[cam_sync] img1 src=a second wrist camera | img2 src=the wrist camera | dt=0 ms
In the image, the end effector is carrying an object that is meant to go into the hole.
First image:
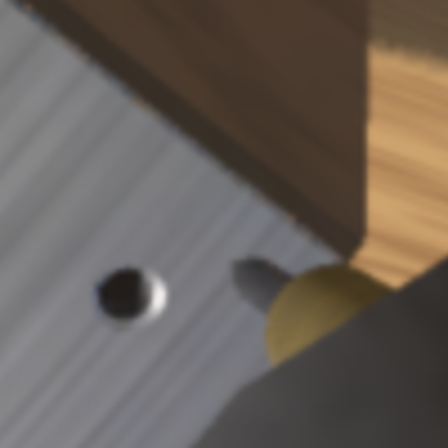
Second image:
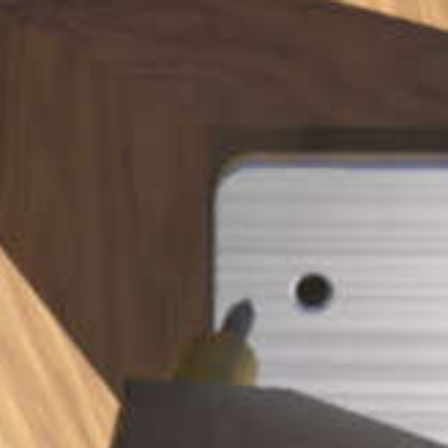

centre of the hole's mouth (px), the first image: (128, 297)
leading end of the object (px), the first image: (232, 263)
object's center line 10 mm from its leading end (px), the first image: (289, 302)
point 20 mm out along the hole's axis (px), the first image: (207, 414)
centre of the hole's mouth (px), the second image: (311, 293)
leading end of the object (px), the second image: (248, 299)
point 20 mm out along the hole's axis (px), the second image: (308, 375)
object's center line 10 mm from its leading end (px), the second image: (230, 340)
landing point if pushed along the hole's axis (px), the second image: (252, 278)
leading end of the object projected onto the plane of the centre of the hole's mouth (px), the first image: (208, 236)

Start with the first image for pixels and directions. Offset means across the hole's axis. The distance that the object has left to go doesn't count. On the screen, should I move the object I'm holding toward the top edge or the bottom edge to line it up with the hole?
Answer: bottom

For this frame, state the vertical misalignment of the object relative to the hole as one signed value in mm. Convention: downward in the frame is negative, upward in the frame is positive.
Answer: +3.9 mm

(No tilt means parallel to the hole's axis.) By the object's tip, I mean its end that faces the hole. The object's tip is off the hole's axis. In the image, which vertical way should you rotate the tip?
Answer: Up

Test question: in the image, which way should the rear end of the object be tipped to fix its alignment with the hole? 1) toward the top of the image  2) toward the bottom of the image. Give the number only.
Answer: 2

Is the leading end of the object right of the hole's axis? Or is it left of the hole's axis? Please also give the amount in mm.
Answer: 5.4 mm right

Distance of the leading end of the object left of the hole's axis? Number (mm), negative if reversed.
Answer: -5.4

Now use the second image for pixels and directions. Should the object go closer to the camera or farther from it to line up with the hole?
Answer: Farther

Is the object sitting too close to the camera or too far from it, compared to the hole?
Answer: Too close
